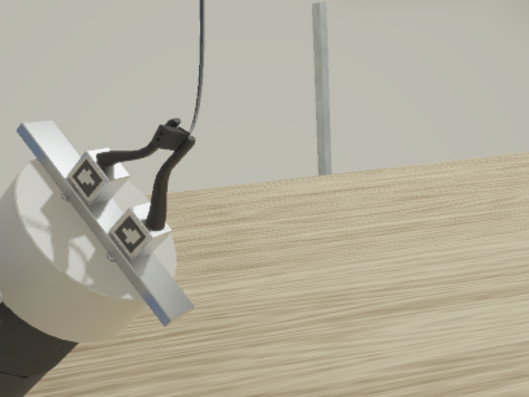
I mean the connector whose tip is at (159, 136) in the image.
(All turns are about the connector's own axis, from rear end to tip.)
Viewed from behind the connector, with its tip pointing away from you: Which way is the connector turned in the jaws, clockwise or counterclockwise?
Clockwise
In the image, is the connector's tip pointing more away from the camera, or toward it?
Toward
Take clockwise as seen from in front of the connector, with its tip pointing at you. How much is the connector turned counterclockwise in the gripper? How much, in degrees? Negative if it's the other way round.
18.9
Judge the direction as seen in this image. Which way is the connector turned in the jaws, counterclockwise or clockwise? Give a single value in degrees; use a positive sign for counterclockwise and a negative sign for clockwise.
18.9
